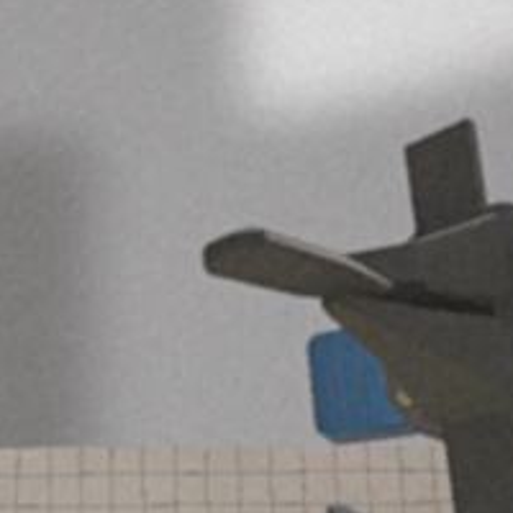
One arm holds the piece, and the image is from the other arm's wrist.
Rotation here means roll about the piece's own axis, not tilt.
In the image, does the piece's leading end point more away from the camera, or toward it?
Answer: Toward
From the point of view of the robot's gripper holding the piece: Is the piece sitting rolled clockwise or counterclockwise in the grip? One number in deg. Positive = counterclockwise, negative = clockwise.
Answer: -2
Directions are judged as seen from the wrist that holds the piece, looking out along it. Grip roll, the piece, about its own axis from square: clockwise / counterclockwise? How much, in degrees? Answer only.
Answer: Clockwise, 2 degrees
